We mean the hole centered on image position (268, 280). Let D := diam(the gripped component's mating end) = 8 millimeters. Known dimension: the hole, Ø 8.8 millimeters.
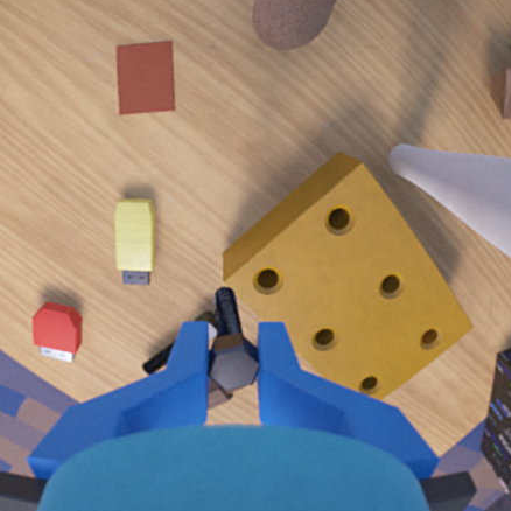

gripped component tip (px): [224, 295]
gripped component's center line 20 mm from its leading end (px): [228, 321]
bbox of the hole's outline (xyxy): [257, 270, 279, 290]
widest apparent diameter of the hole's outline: 22 px
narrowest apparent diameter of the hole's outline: 20 px
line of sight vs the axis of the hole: 26 deg
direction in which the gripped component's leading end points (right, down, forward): [-0.07, -0.31, 0.95]
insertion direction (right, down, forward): [-0.03, -0.37, 0.93]
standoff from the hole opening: 14.9 mm
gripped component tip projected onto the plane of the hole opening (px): [224, 278]
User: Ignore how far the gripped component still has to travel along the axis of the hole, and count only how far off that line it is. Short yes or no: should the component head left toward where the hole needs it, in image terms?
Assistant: No
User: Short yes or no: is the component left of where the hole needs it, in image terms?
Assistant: Yes
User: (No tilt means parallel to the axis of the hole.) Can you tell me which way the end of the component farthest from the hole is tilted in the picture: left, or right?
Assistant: Right
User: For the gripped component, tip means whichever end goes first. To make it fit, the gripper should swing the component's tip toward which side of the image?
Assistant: Right
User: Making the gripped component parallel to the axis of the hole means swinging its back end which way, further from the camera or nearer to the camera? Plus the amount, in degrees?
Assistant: 3 deg further
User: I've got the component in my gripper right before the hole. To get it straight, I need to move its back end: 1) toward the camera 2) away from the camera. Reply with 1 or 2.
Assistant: 2
